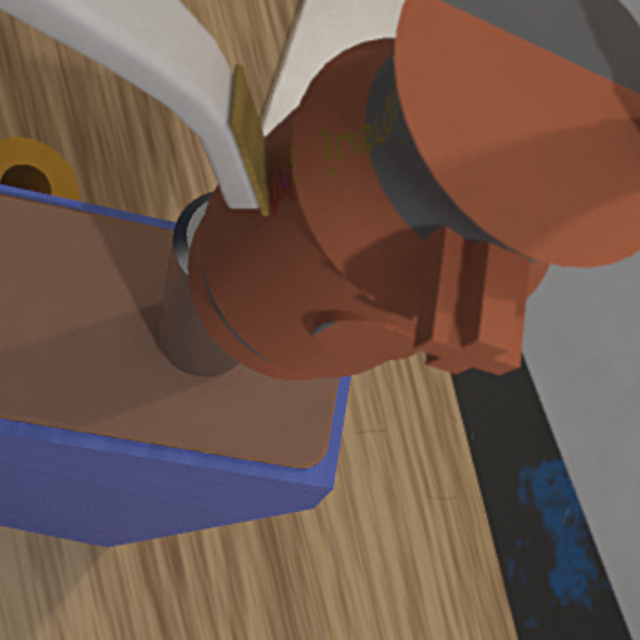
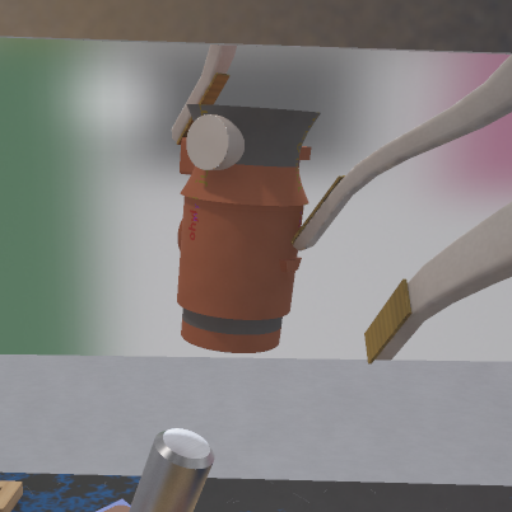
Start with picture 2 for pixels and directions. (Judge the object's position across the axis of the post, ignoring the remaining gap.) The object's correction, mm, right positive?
-0.7 mm
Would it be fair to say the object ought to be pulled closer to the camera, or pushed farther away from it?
pulled
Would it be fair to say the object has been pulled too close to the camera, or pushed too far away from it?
pushed
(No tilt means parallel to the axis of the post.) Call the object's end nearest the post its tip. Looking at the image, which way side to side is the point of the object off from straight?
Right
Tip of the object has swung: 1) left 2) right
2
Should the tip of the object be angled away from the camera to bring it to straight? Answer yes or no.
yes
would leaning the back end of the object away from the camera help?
no
